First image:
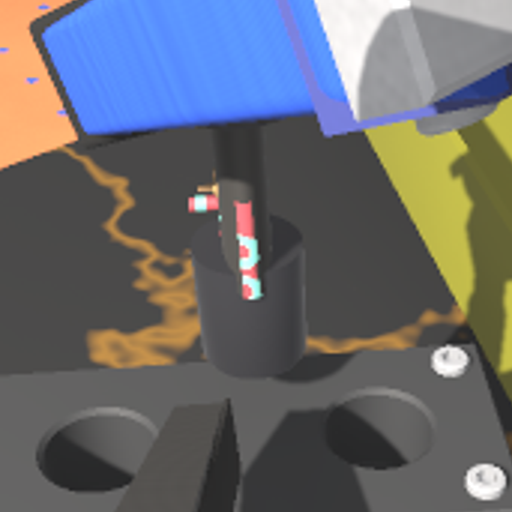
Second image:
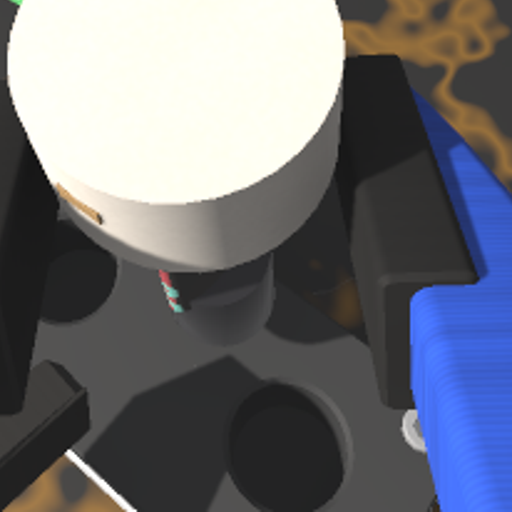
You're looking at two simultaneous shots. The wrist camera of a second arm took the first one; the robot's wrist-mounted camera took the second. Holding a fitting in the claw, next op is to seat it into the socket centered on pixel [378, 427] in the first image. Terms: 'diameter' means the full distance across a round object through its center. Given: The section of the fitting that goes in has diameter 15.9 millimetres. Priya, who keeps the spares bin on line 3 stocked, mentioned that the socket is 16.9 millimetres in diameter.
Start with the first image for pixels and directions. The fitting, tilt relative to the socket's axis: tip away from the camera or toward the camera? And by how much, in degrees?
0.4 degrees toward
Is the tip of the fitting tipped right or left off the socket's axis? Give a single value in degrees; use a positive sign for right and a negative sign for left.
1.1
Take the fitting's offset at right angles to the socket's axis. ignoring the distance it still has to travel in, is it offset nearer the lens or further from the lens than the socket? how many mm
further from the lens, 8.0 mm
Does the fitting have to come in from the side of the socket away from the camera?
Yes
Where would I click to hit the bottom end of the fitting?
(255, 347)
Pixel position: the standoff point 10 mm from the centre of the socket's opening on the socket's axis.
(380, 377)
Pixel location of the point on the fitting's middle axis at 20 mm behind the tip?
(245, 235)
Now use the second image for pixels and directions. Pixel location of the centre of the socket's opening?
(287, 445)
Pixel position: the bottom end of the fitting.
(220, 292)
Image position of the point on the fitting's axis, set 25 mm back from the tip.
(207, 228)
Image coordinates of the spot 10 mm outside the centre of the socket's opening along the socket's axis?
(287, 431)
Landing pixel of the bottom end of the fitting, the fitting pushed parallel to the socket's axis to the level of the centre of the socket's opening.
(223, 310)
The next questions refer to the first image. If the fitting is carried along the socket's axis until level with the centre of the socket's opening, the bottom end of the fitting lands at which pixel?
(258, 393)
